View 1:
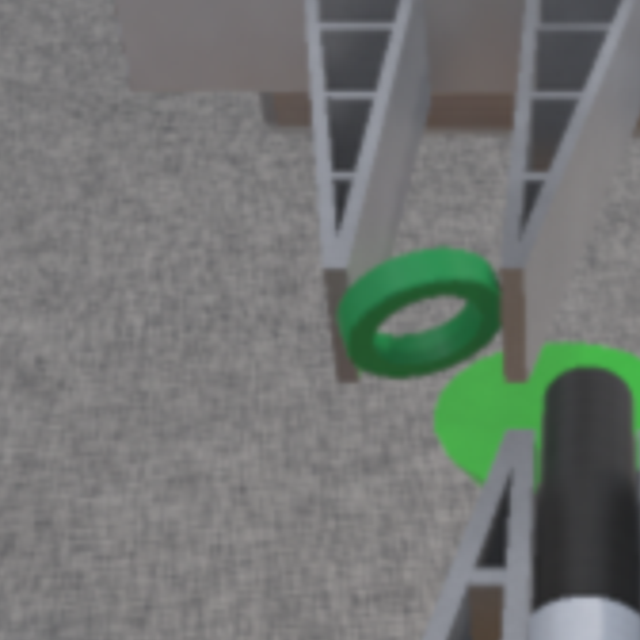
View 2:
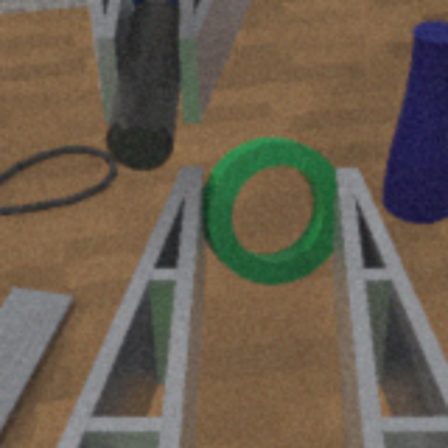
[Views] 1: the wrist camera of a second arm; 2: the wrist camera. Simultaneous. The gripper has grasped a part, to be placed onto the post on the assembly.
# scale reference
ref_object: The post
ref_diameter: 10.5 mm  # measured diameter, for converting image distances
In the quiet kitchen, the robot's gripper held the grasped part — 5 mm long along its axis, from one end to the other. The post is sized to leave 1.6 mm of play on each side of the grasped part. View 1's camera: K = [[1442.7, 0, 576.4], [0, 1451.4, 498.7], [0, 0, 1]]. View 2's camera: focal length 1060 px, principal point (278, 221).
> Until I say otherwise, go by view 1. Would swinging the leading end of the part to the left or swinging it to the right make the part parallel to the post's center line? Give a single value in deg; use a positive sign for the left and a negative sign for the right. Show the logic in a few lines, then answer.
Leading end at (428, 331)
10 mm back along its center line: (406, 267)
If it were straight, that would be at (435, 290)
The difference has a component of 29.2 px to the left
At about 7.9 px/mm, that's 29.2 / 7.9 = 3.7 mm
Its rear end leans asin(3.7 / 10) = 22° that way, so its leading end points to the right
Final answer: 22
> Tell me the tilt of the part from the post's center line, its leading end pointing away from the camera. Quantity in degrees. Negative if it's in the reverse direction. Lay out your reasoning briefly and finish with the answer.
Leading end at (428, 331)
10 mm back along its center line: (406, 267)
If it were straight, that would be at (435, 290)
The difference has a component of 25.7 px nearer to the camera
At about 6.89 px/mm, that's 25.7 / 6.89 = 3.7 mm
Its rear end leans asin(3.7 / 10) = 22° that way, so its leading end points further from the camera
Final answer: 22
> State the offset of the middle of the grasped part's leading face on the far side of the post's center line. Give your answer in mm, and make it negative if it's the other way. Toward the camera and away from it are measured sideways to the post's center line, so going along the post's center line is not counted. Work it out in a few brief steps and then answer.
View 1: leading end at (428, 331), post at (588, 398)
View 2: leading end at (268, 207), post at (138, 148)
Let g be the gap along the axis, d the offset away from view 1's camera, and s the offset to the right in view 1
s ≈ -19.7 mm
In view 1 it looks 7.9 mm out along the axis: 0.57 g - 0.82 d - 0.09 s = 7.9
In view 2 it looks 5.3 mm out along the axis: 0.58 g + 0.78 d + 0.25 s = 5.3
Solving: g = 14.3 mm, d = 2.5 mm
Final answer: 2.5
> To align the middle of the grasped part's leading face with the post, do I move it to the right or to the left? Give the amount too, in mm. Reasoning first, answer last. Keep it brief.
Leading end at (428, 331), post at (588, 398)
Gap along the axis ≈ 14.3 mm
Pushed straight on, it lands at (416, 398)
Its miss has a component of 170.9 px to the left
Scale that way ≈ 8.7 px/mm
Offset = 170.9 / 8.7 = 19.6 mm
Final answer: 19.6 mm right
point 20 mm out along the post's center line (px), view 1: (589, 307)
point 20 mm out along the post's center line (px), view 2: (125, 230)
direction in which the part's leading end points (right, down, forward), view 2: [-0.34, -0.21, 0.92]
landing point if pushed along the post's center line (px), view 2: (267, 150)
